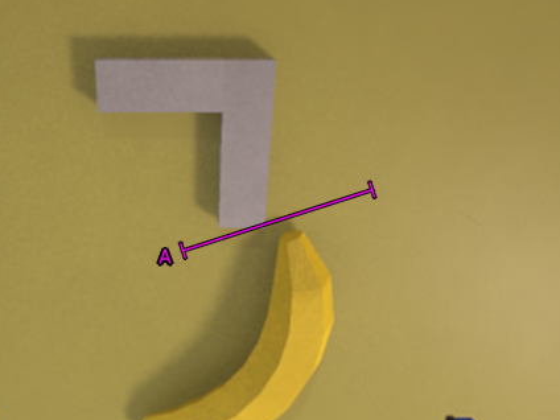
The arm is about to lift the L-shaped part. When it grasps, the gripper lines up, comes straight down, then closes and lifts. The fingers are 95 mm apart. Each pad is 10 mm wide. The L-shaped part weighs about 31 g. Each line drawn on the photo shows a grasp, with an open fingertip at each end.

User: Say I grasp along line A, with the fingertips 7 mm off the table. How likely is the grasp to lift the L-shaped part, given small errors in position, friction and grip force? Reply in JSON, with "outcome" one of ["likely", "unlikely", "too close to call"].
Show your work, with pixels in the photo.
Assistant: Open fingertips: [182, 250] and [372, 189]
Way in: clear.
The fingers overlap it by 5 mm from their tips.
They only catch its edge, so the first finger pushes it aside.
Answer: {"outcome": "unlikely"}
